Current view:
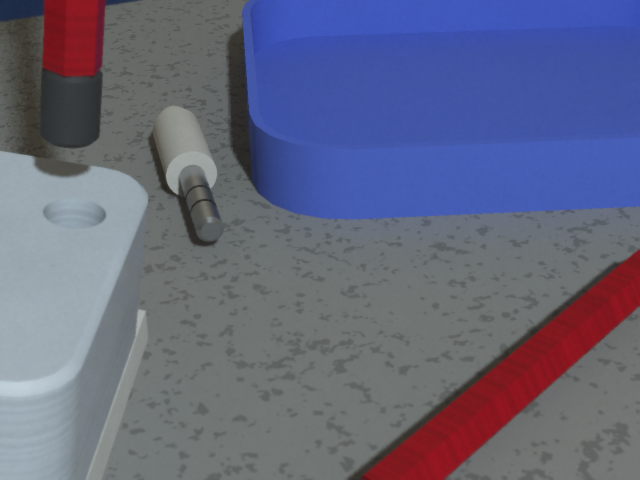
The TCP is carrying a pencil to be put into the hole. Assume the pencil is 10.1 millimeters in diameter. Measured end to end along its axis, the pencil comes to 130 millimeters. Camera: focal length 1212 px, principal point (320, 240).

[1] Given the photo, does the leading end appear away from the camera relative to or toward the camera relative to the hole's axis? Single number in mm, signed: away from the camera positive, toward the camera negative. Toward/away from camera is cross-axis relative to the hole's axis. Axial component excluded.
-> 4.5
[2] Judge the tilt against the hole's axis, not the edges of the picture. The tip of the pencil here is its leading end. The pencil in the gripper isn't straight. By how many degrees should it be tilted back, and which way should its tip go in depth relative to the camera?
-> 3°, tip away from the camera
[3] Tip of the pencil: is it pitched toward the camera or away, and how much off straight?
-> Toward, 3°
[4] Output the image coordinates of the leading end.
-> (69, 139)
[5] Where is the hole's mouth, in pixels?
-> (74, 213)
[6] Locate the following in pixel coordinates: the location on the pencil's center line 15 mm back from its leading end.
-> (73, 55)
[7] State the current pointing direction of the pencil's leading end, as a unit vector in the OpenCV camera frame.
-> [-0.13, 0.89, 0.44]
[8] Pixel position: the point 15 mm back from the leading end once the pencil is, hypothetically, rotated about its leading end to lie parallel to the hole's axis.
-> (74, 57)
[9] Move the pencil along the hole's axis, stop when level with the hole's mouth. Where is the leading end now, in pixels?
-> (66, 200)
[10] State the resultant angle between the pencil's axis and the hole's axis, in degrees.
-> 3
